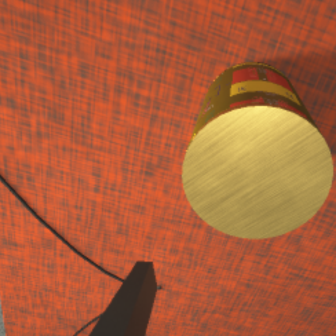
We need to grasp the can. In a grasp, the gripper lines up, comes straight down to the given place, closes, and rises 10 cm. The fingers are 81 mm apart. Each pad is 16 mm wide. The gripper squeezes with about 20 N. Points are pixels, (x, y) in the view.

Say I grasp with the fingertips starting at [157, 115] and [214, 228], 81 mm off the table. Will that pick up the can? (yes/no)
no
